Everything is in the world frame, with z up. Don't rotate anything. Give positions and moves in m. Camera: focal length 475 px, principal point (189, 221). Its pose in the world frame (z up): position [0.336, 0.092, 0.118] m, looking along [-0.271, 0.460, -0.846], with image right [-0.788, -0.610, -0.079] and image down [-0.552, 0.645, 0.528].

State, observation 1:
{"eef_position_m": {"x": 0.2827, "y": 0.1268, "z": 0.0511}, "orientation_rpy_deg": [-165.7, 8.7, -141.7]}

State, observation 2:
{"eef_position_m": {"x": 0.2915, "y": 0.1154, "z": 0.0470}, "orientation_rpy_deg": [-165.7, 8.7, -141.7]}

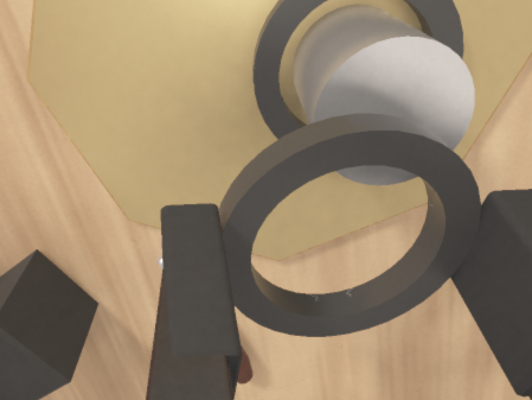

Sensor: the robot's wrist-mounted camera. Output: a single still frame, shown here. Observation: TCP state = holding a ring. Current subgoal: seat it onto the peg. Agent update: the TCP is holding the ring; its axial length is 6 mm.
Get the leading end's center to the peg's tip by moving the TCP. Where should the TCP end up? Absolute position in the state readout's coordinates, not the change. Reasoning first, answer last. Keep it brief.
Now at {"x": 0.2915, "y": 0.1154, "z": 0.0470}
Move by {"x": 0.0058, "y": -0.0195, "z": -0.0057}
x: 0.2915 + 0.0058 = 0.2973
y: 0.1154 - 0.0195 = 0.0959
z: 0.0470 - 0.0057 = 0.0413
Final answer: {"x": 0.2973, "y": 0.0959, "z": 0.0413}
